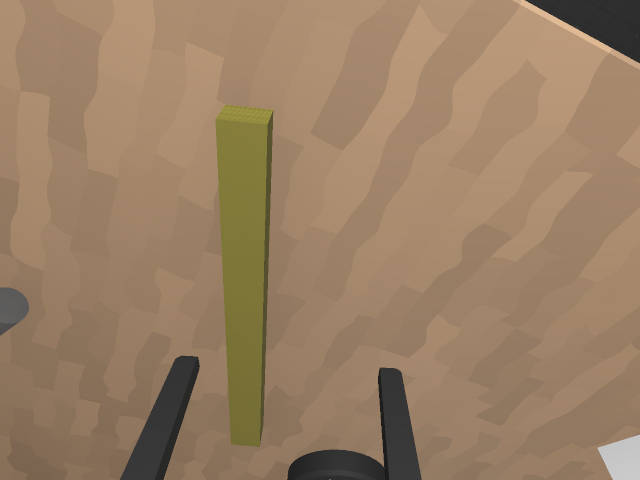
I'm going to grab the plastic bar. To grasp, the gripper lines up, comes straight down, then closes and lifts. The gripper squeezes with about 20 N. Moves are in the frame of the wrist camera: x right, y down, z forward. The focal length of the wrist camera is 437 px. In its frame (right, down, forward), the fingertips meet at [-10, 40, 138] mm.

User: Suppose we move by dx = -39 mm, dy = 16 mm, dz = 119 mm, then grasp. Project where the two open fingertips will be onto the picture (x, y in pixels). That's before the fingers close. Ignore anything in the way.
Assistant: [188, 333] and [285, 338]

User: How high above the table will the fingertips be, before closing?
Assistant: 25 mm

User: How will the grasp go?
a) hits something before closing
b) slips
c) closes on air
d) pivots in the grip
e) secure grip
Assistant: c
